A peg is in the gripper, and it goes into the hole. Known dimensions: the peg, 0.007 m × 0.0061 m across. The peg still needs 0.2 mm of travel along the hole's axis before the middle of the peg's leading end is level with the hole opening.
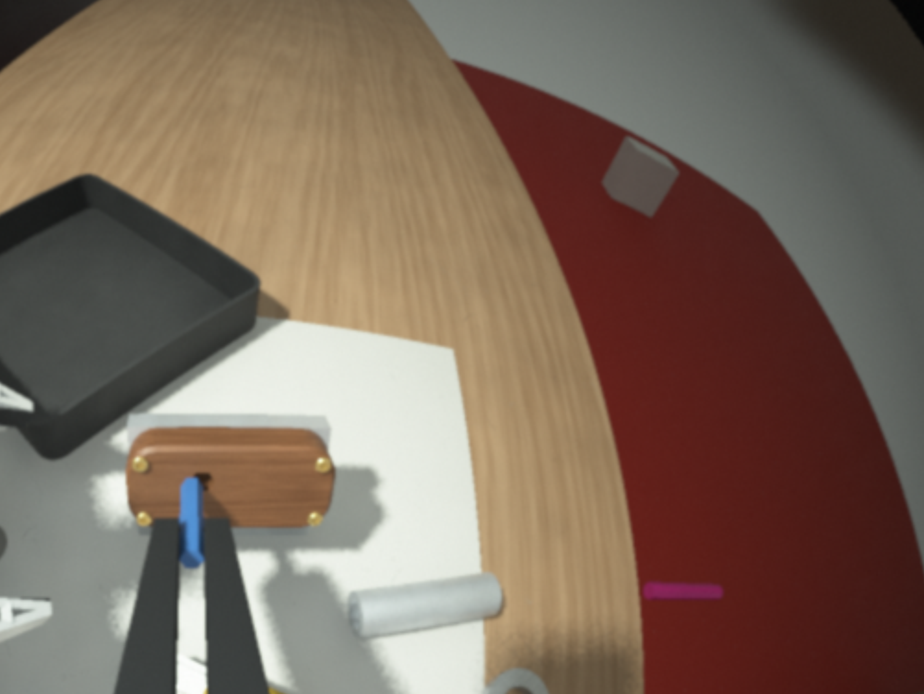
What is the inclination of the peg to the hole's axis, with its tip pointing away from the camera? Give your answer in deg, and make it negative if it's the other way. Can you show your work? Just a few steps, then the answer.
Tip at (191, 486)
30 mm back along its center line: (191, 542)
If it were straight, that would be at (191, 542)
The difference has a component of 0.1 px closer to the camera
At about 2.77 px/mm, that's 0.1 / 2.77 = 0.0 mm
Its tail end leans asin(0.0 / 30) = 0° that way
Answer: 0
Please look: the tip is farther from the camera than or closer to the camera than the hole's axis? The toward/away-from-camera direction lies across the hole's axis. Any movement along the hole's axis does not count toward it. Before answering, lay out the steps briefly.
Tip at (191, 486), hole at (202, 481)
Gap along the axis ≈ 0.2 mm
Pushed straight in, it lands at (191, 486)
Its miss has a component of 4.3 px farther from the camera
Scale that way ≈ 2.58 px/mm
Offset = 4.3 / 2.58 = 1.7 mm
Answer: Farther
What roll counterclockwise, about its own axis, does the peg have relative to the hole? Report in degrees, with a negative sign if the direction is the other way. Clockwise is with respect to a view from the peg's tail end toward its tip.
0
